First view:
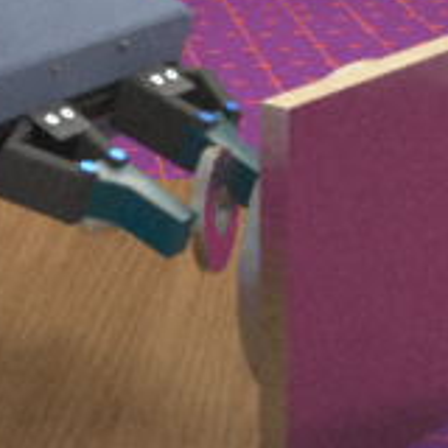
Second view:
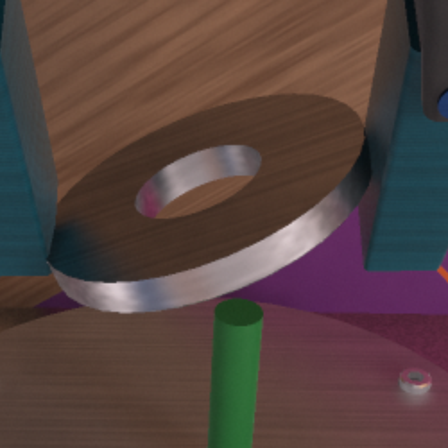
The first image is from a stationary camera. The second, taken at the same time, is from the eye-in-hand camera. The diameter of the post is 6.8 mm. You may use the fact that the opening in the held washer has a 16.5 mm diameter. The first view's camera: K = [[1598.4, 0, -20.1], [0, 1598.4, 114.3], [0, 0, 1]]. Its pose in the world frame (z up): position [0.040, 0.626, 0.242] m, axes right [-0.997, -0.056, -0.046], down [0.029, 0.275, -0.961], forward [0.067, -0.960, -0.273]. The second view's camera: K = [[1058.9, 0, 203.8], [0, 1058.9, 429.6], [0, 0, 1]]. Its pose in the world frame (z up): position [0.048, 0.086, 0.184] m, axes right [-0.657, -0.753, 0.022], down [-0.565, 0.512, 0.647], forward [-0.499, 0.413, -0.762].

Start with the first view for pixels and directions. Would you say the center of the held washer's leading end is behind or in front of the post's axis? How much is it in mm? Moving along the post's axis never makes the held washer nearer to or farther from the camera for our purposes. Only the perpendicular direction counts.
in front, 5.2 mm
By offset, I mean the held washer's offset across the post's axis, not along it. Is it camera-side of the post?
Yes.
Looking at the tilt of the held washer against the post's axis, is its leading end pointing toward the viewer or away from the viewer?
away
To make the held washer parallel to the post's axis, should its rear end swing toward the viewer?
no
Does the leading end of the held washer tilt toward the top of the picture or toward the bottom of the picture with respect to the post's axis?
up
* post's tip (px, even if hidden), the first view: [272, 223]
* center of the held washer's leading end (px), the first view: [222, 210]
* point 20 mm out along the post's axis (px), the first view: [222, 210]
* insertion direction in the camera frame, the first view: [0.69, 0.17, -0.71]
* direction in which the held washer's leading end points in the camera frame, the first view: [0.91, 0.05, -0.41]
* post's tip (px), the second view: [238, 312]
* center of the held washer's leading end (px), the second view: [209, 211]
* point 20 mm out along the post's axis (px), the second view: [247, 178]
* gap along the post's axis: 16.5 mm
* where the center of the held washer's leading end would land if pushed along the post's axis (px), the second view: [204, 320]
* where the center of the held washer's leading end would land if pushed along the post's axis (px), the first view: [263, 221]
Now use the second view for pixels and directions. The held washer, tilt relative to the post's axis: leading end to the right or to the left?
right
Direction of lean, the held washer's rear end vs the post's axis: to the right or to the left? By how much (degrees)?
left, 22°
